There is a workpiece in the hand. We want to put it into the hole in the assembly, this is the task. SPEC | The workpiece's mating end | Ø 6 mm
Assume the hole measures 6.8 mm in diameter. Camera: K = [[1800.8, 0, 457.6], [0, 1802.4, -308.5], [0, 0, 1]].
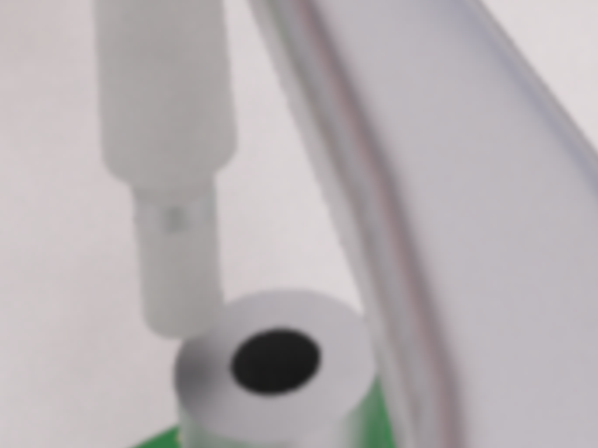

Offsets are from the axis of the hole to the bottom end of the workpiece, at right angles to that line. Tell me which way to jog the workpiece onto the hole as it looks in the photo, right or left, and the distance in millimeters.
Right, 6.3 millimeters

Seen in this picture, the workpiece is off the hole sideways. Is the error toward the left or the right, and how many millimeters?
Toward the left, 6.3 mm

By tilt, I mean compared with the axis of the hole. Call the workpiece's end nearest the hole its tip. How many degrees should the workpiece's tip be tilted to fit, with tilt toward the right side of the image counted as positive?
2°

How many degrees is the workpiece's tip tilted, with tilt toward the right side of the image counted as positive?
-2°

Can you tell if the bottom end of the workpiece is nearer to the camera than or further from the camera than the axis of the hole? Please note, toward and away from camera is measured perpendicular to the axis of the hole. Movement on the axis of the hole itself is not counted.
Further

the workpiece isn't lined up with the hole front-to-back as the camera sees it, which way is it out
back, away from the camera
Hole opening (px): [276, 361]
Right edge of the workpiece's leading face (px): [223, 305]
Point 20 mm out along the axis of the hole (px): [252, 141]
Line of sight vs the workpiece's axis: 47°
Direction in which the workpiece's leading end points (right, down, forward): [0.00, 0.91, 0.41]
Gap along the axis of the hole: 2.9 mm
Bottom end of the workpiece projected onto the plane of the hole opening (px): [187, 342]
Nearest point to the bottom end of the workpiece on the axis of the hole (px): [272, 330]
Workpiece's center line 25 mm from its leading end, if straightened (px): [146, 30]
